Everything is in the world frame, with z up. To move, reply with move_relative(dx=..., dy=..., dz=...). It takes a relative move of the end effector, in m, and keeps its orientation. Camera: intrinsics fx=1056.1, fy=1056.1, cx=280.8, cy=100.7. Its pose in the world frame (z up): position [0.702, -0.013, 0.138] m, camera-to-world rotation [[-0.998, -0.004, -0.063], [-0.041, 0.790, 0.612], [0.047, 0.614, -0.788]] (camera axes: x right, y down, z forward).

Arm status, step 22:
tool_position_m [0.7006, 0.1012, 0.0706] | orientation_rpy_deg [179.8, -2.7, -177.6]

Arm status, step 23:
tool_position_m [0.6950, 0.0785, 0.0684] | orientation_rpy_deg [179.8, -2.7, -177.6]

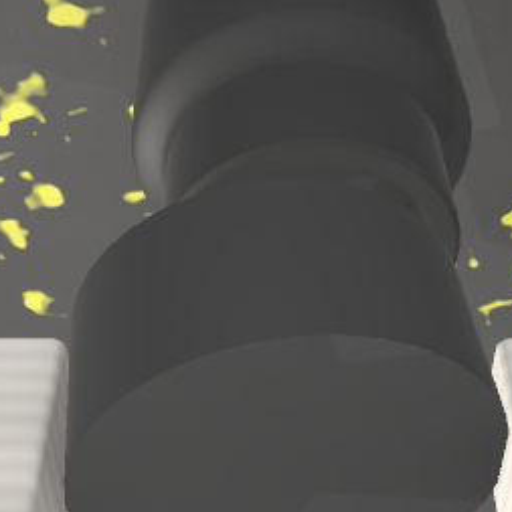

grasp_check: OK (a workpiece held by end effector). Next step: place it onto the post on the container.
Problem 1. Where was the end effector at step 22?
[0.7006, 0.1012, 0.0706]
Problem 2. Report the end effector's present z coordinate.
0.0684
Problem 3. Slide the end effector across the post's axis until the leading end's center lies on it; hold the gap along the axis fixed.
move_relative(dx=-0.0059, dy=0.0027, dz=0.0000)
